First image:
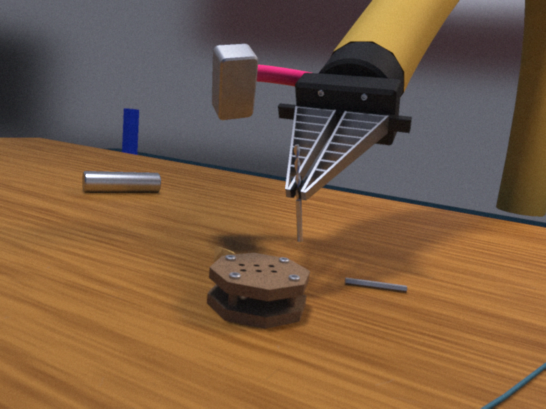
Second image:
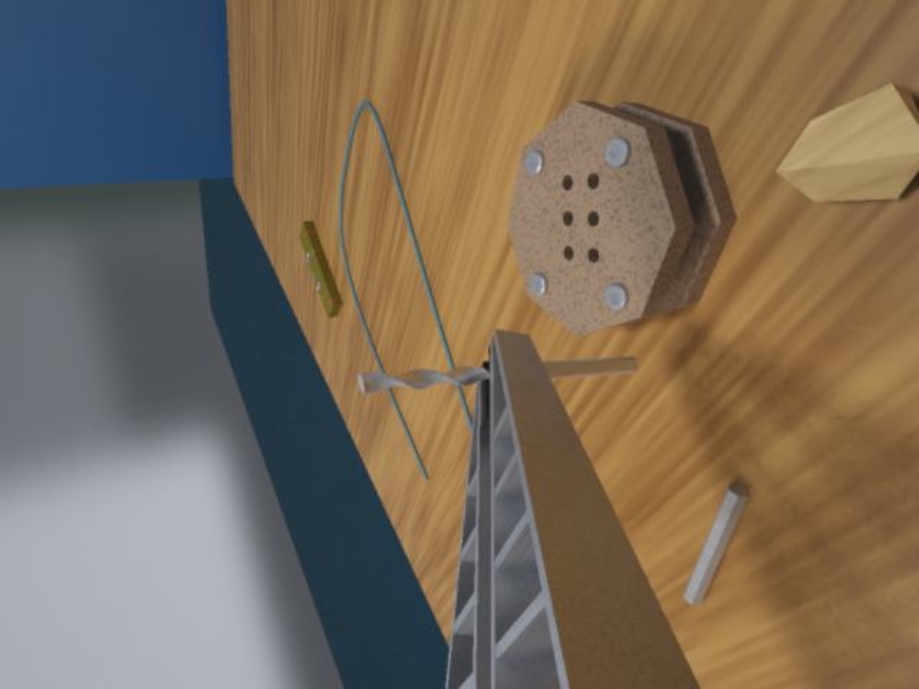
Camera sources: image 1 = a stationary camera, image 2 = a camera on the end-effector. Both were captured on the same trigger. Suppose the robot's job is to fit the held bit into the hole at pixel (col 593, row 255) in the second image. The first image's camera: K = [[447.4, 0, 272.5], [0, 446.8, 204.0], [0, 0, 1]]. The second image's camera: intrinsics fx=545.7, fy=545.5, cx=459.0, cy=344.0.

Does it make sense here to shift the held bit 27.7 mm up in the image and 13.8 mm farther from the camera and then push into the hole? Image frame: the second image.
Not yet. Tilt the held bit's tail end 10° down in the image, pivoting on its leading end. Then make that move, and slide it straight in.
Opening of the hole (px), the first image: [271, 266]
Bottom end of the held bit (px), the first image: [300, 241]
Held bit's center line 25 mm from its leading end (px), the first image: [298, 205]
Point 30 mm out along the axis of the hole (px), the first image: [276, 218]
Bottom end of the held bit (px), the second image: [632, 364]
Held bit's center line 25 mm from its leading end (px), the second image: [545, 370]
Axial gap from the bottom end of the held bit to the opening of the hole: 10.0 mm
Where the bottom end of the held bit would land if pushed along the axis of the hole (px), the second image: [661, 355]
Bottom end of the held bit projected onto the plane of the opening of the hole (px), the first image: [298, 255]
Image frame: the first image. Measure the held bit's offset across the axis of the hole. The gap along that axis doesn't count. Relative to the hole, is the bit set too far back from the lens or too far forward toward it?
Too far back from the lens, 26.4 mm.
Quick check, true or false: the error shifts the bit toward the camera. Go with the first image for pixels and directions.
False
